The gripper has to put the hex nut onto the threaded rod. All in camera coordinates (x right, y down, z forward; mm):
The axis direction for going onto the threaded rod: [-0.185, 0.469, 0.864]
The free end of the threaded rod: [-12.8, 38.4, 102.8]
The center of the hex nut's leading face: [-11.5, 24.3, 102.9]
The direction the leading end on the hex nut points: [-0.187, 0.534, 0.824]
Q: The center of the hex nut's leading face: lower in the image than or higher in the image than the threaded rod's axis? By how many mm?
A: higher, 12.5 mm

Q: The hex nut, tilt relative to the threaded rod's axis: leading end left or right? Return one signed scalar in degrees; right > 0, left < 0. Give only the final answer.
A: 0

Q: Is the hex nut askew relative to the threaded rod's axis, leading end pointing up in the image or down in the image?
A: down
